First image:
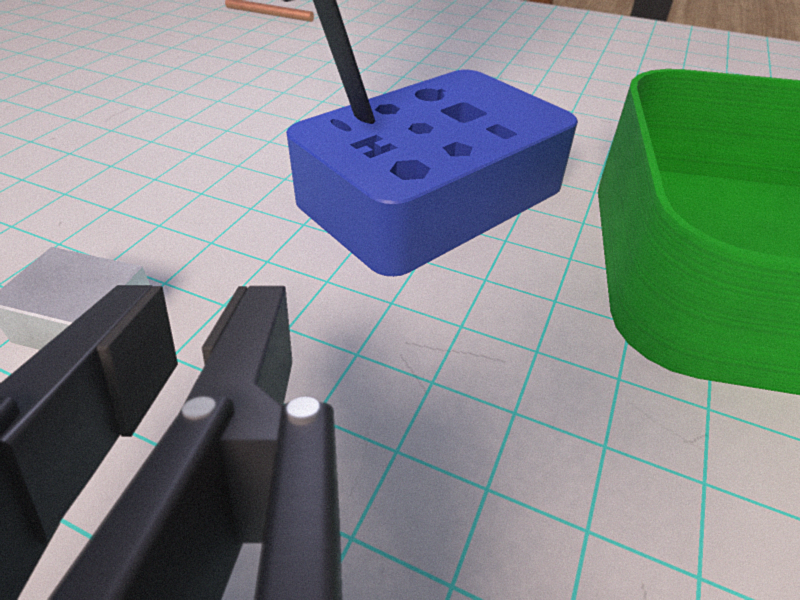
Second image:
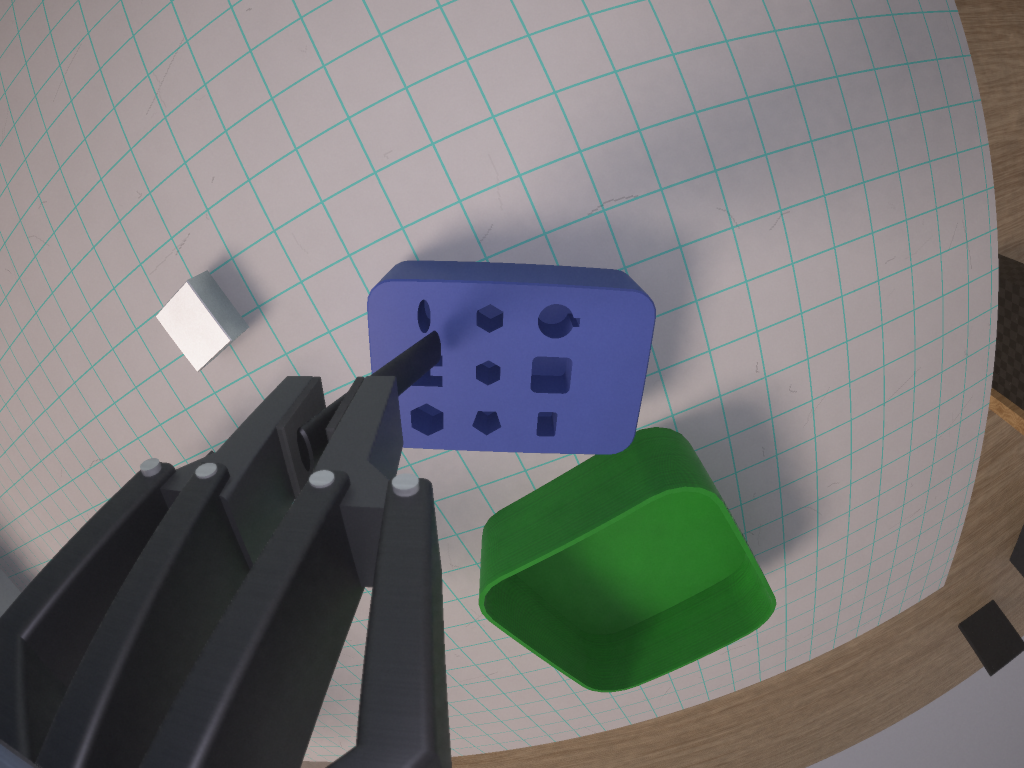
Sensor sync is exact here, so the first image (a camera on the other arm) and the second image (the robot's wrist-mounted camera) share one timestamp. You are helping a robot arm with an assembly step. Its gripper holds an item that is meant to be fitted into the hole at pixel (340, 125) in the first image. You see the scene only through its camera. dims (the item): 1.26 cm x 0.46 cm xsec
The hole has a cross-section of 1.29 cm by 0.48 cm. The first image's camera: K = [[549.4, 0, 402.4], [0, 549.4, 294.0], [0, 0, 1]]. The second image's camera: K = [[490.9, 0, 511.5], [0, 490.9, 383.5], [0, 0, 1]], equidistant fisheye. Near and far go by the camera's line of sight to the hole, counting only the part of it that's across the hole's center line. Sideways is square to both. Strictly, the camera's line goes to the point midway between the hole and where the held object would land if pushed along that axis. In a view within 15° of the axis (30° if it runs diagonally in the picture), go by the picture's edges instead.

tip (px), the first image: (364, 118)
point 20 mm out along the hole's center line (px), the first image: (337, 75)
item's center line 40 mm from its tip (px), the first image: (330, 19)
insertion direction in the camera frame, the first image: [-0.02, 0.73, 0.69]
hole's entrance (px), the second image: (424, 316)
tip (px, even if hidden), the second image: (436, 346)
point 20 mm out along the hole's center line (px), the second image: (414, 336)
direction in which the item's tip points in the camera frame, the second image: [0.29, -0.39, 0.87]
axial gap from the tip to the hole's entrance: 4.9 mm
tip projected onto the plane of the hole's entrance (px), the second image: (437, 341)
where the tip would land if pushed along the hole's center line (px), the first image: (365, 130)

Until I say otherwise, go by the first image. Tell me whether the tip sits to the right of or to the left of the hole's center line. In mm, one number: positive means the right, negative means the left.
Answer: +9.5

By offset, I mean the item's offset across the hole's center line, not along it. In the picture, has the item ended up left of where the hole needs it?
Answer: No

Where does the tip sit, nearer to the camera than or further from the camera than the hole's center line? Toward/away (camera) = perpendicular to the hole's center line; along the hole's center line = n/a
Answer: nearer

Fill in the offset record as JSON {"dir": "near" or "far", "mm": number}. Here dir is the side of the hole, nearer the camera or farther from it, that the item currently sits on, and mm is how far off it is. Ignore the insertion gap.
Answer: {"dir": "near", "mm": 5.0}

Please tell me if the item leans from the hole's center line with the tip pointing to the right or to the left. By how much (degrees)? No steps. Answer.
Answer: right, 15 degrees

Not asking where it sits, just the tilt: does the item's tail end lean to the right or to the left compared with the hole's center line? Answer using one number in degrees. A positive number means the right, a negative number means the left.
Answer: -15

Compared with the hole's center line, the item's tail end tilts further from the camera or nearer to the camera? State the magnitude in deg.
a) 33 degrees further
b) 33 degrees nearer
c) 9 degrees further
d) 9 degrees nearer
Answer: d

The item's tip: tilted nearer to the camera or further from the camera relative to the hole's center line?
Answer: further

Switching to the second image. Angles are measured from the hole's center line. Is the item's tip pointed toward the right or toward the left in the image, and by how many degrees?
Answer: Toward the right, 17°
